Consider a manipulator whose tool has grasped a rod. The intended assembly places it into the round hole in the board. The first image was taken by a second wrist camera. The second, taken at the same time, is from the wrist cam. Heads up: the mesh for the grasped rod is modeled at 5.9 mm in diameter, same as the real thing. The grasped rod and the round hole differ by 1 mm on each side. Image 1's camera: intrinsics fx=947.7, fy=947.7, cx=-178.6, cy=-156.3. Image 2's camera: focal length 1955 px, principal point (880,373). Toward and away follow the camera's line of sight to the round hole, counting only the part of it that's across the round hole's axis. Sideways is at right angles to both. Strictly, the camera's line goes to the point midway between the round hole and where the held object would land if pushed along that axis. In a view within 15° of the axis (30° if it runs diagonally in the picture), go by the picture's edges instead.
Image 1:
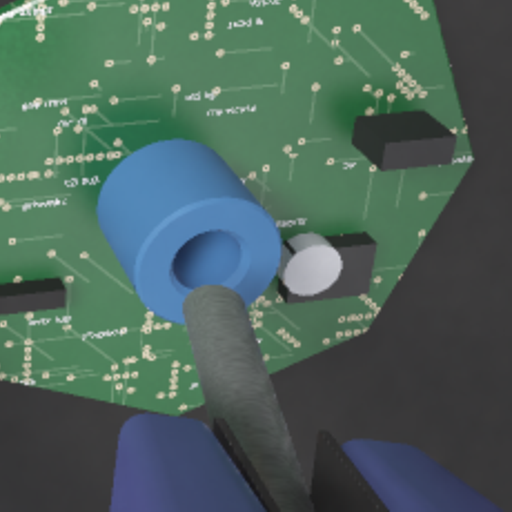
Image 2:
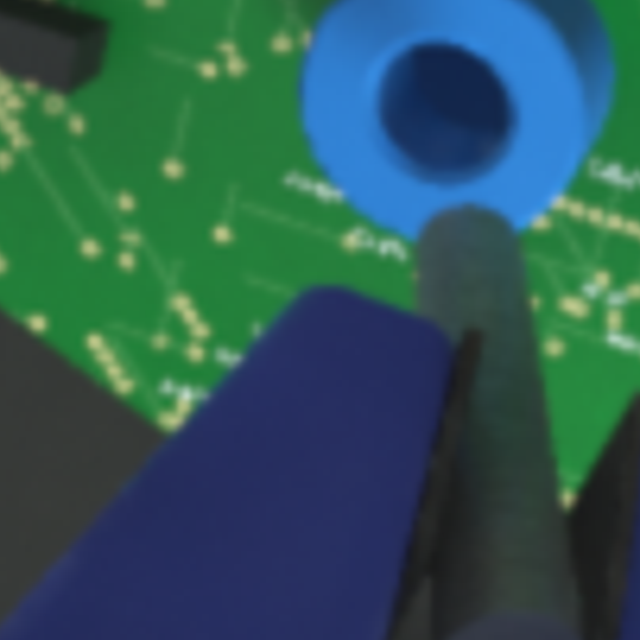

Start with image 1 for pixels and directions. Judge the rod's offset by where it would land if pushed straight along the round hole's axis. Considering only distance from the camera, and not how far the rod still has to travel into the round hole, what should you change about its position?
Move it farther from the camera
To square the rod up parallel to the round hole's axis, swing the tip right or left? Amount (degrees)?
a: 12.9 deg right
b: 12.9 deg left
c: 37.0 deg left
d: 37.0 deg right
b
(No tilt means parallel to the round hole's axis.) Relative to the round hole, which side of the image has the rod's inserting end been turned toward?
Right
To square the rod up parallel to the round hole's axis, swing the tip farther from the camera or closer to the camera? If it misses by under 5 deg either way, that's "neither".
closer
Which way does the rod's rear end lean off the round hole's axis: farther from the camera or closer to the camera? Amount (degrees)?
10.4 deg closer
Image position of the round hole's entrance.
(210,265)
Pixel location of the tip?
(214,309)
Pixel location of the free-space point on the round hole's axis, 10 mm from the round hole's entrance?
(261,338)
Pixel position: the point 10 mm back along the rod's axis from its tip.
(239,395)
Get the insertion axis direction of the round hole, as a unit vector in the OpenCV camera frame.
[-0.11, -0.30, 0.95]
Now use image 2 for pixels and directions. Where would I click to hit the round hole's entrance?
(440,110)
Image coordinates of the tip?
(468,252)
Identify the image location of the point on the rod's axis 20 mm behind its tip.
(488,443)
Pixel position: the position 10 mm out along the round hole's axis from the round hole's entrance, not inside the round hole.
(395,159)
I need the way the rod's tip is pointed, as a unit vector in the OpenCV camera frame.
[-0.22, -0.49, 0.84]
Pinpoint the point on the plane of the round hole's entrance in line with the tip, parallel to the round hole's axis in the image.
(505,199)
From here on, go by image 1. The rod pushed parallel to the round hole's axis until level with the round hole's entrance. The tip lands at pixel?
(168,240)
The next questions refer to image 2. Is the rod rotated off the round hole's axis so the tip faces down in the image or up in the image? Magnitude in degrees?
7.2 deg up
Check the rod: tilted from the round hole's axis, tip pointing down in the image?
no
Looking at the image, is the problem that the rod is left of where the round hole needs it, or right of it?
It's right of it.
